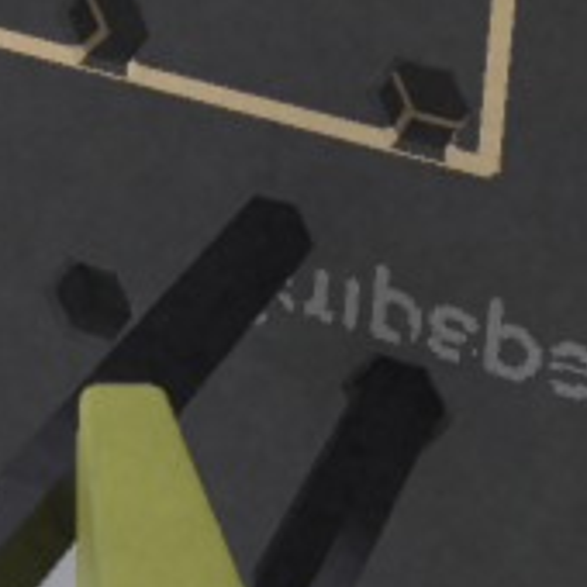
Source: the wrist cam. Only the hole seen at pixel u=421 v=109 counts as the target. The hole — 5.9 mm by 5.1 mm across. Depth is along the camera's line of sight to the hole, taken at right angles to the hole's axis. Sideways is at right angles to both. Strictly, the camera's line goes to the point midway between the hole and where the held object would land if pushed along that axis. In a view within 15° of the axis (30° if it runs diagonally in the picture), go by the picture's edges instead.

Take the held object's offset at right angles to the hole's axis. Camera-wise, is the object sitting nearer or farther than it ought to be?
farther
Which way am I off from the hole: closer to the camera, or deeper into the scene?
Deeper into the scene.
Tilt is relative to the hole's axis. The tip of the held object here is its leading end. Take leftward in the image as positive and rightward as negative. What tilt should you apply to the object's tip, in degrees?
3°
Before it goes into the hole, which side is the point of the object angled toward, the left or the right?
It's angled toward the right.
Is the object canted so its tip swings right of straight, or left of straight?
Right
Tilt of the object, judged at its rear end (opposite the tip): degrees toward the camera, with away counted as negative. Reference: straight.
3°
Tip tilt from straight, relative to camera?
3° away from the camera.
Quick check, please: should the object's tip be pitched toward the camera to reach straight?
Yes
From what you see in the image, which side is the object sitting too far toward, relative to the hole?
The left
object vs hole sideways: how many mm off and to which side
2.9 mm, left
